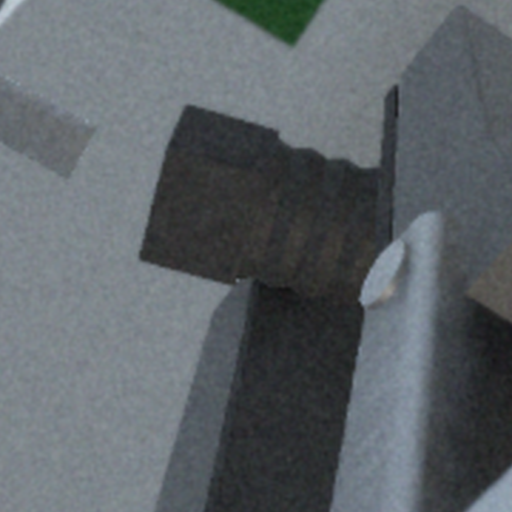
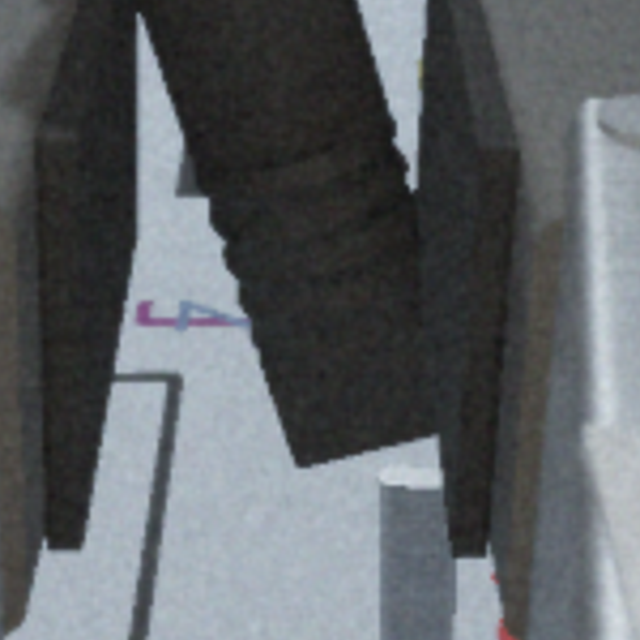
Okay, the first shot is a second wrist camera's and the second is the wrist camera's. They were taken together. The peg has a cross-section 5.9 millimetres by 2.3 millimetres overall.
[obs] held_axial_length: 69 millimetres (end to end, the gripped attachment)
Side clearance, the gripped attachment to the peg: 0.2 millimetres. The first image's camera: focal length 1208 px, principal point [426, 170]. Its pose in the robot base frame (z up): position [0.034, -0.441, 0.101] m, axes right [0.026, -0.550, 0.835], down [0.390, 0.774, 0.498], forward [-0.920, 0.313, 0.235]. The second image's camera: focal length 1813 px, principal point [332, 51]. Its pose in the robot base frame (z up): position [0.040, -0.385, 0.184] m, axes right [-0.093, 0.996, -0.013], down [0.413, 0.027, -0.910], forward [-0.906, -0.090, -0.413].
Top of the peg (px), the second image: [418, 477]

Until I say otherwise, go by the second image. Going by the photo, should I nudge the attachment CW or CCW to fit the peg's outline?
Nudge it 6° CW.
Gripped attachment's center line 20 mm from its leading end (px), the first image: [372, 240]
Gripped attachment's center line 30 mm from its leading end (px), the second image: [259, 39]
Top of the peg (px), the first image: [83, 153]

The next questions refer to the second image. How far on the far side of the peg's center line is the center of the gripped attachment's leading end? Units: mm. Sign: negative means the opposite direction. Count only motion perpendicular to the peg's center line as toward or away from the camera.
-2.3
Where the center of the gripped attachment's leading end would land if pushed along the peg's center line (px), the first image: [90, 141]
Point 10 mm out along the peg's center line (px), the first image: [179, 207]
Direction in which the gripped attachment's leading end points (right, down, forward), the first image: [-0.95, -0.28, -0.14]
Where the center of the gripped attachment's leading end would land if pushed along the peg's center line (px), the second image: [380, 496]
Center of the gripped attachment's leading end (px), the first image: [161, 180]
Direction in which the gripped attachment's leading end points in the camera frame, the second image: [0.27, 0.88, 0.38]
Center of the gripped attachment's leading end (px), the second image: [380, 414]

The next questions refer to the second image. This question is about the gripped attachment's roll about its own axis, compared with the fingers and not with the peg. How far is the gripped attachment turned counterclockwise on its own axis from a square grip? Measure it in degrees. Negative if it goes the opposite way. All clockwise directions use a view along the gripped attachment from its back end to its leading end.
0
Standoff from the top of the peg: 7.2 mm

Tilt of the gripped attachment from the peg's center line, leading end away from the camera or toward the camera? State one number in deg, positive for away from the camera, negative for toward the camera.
-1

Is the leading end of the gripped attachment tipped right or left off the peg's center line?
Right

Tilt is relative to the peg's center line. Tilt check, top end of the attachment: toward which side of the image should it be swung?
Right

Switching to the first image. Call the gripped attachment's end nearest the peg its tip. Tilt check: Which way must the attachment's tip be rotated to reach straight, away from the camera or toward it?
The tip must be rotated 7° toward the camera.

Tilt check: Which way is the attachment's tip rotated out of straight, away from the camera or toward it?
The tip is rotated 7° away from the camera.

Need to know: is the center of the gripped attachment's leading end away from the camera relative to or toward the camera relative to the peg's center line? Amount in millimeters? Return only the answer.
Toward, 3.3 mm
